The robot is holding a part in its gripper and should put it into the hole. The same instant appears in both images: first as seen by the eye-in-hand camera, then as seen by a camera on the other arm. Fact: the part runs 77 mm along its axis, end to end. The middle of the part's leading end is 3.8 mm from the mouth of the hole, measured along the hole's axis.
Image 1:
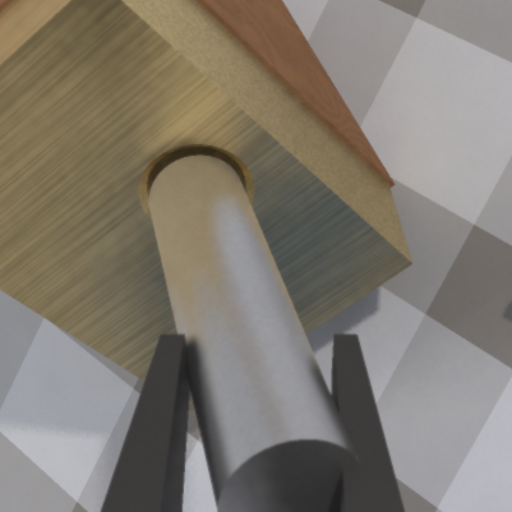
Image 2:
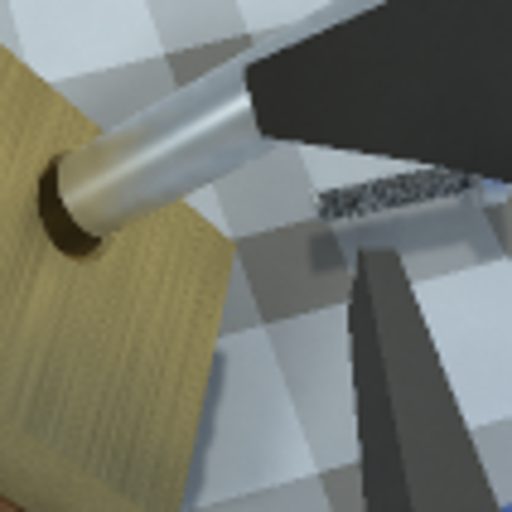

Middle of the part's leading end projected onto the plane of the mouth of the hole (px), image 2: [75, 199]
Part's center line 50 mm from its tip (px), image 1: [248, 360]
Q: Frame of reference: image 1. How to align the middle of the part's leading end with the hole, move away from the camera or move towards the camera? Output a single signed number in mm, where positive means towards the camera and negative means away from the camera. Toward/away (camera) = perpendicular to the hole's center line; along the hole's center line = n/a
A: -1.5
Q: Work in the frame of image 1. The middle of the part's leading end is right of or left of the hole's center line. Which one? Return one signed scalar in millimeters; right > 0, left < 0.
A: -0.1
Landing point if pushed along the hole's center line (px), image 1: [196, 185]
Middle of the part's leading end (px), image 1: [196, 198]
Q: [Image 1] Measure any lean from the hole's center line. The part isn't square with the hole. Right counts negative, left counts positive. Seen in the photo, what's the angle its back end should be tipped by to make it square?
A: 8°
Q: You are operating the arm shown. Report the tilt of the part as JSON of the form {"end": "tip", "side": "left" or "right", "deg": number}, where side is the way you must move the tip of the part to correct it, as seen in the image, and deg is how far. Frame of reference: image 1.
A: {"end": "tip", "side": "right", "deg": 8}
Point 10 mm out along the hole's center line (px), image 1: [197, 225]
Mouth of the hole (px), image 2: [78, 206]
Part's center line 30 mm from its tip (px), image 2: [207, 129]
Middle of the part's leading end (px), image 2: [89, 195]
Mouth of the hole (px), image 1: [196, 191]
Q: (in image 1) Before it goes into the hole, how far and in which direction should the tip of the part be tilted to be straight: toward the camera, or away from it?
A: 10° toward the camera
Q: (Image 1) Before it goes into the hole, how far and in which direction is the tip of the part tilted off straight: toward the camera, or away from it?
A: 10° away from the camera
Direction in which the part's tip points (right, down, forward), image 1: [-0.23, -0.44, 0.87]
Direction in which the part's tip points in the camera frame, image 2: [-0.74, 0.47, 0.48]
